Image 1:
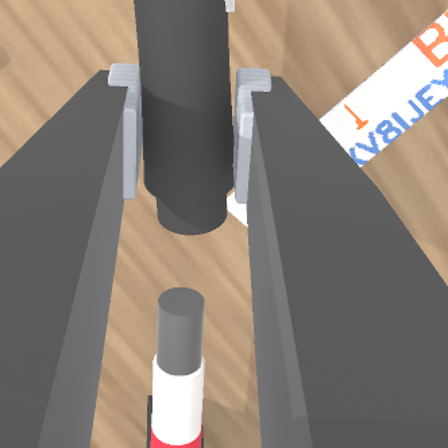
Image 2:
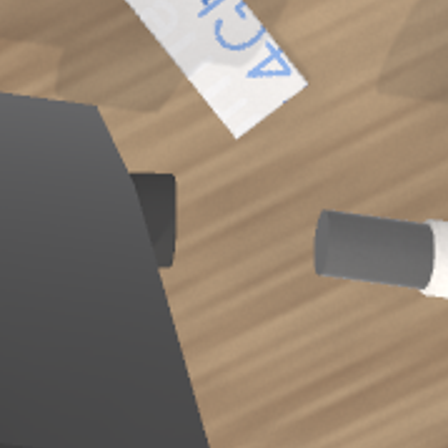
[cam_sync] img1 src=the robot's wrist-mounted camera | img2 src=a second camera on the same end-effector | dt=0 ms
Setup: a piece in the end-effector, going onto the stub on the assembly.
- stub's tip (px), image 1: (181, 301)
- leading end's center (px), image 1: (192, 215)
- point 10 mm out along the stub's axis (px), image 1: (182, 266)
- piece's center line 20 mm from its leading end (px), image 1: (188, 136)
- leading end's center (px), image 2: (172, 220)
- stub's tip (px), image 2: (321, 242)
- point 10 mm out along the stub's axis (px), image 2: (264, 234)
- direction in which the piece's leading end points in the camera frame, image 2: [1.00, 0.05, 0.07]
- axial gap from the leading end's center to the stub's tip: 26.4 mm
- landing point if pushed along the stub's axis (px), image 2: (326, 241)
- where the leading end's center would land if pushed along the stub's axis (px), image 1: (188, 311)
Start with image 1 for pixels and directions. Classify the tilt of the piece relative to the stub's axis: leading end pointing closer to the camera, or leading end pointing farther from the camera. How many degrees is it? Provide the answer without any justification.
3 degrees farther
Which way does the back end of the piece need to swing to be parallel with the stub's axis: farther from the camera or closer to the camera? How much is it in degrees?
3 degrees farther
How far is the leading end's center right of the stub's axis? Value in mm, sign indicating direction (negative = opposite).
1.7
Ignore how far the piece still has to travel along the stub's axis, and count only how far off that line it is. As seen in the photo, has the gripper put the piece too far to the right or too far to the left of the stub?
It has put it too far to the right.
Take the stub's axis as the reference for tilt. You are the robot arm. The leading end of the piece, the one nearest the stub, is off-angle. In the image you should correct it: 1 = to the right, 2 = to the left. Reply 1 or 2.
2
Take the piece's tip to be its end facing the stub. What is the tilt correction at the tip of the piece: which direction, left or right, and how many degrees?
Left, 5°
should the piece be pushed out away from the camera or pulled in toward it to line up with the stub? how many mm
pushed out away from the camera, 3.6 mm
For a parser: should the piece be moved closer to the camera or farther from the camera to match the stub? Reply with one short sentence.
It should be moved farther from the camera.
